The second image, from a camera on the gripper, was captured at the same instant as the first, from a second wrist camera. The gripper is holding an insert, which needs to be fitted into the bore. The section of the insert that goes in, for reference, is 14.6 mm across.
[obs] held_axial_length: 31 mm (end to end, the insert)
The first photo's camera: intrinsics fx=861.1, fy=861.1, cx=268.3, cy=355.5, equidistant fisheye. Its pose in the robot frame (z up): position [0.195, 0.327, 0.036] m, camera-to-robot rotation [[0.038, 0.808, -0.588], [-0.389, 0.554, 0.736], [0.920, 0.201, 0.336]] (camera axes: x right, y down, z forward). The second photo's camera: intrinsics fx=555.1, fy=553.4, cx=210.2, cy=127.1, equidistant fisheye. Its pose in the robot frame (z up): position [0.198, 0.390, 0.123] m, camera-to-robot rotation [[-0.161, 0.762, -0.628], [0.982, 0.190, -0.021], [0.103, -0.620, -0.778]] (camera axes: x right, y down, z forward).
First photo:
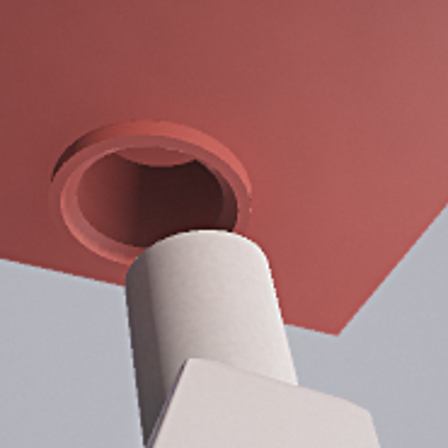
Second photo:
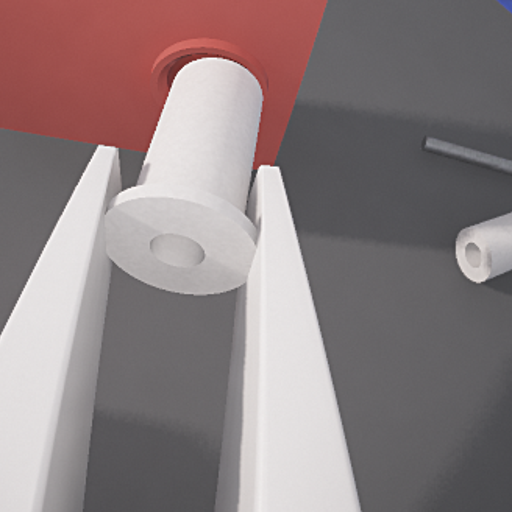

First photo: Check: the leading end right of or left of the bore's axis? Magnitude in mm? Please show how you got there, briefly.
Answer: Leading end at x=196, y=280, bore at x=148, y=210
Gap along the axis ≈ 6.2 mm
Pushed straight in, it lands at x=198, y=234
Its miss has a component of 51.3 px right
Scale that way ≈ 9.67 px/mm
Offset = 51.3 / 9.67 = 5.3 mm
So: right, 5.3 mm
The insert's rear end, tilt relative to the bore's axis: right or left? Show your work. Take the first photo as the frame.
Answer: Leading end at x=196, y=280
10 mm back along its center line: x=211, y=361
If it were straight, that would be at x=194, y=363
The difference has a component of 17.6 px right
At about 10.66 px/mm, that's 17.6 / 10.66 = 1.7 mm
Its rear end leans asin(1.7 / 10) = 10° that way, so its leading end points left
So: right
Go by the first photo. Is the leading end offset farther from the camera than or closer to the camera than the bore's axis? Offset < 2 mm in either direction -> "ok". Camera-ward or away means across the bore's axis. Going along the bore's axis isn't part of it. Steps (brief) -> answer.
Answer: The first photo: leading end at x=196, y=280, bore at x=148, y=210
The second photo: leading end at x=217, y=95, bore at x=208, y=91
Let g be the gap along the axis, d the offset away from the first photo's camera, and s the offset to the right in the first photo
s ≈ 5.3 mm
In the first photo it looks 6.5 mm out along the axis: 0.73 g + 0.68 d - 0.03 s = 6.5
In the second photo it looks 1.5 mm across the axis (right is positive): 0.96 d - 0.28 s = 1.5
Solving: g = 6.2 mm, d = 3.1 mm
So: farther
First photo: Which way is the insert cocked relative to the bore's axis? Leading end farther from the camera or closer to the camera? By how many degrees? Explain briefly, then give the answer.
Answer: Leading end at x=196, y=280
10 mm back along its center line: x=211, y=361
If it were straight, that would be at x=194, y=363
The difference has a component of 1.5 px closer to the camera
At about 5.87 px/mm, that's 1.5 / 5.87 = 0.3 mm
Its rear end leans asin(0.3 / 10) = 2° that way, so its leading end points farther from the camera
So: farther, 2°
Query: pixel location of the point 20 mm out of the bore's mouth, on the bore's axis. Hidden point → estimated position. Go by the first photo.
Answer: x=134, y=377
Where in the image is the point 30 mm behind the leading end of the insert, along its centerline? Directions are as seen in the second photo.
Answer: x=178, y=246
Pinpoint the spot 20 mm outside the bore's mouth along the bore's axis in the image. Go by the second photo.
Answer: x=192, y=186
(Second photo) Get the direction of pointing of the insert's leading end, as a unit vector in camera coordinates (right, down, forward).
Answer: [0.17, -0.65, 0.74]
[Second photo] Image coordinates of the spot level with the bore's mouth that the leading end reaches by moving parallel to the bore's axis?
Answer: x=221, y=68
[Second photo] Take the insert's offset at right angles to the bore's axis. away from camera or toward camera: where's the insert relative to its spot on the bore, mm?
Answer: toward camera, 5.9 mm
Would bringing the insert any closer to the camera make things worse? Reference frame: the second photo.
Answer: Yes
